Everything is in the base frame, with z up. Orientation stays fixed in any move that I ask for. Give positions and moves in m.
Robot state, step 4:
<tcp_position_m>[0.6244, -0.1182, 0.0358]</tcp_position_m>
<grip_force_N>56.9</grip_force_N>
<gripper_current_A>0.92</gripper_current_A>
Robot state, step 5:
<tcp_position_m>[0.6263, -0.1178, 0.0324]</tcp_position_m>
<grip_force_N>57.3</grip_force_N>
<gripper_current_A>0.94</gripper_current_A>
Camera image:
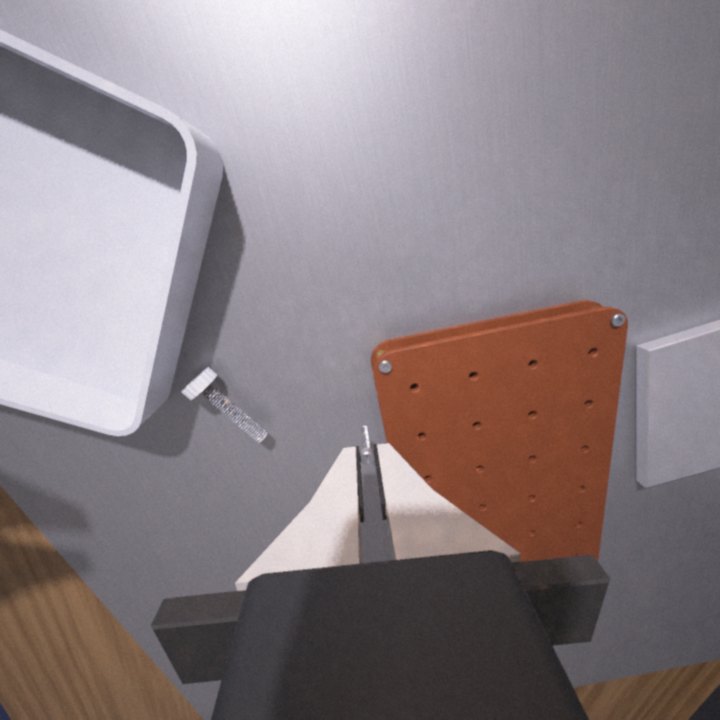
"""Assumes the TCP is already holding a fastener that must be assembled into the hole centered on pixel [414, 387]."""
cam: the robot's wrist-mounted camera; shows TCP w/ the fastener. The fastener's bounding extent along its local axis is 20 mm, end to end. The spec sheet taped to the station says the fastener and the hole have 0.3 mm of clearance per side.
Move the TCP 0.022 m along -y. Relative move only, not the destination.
[0.0000, -0.0220, 0.0000]
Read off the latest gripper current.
0.94 A
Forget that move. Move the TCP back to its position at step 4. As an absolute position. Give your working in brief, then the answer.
Now at [0.6263, -0.1178, 0.0324]
Move by [-0.0019, -0.0004, 0.0034]
x: 0.6263 - 0.0019 = 0.6244
y: -0.1178 - 0.0004 = -0.1182
z: 0.0324 + 0.0034 = 0.0358
=> [0.6244, -0.1182, 0.0358]
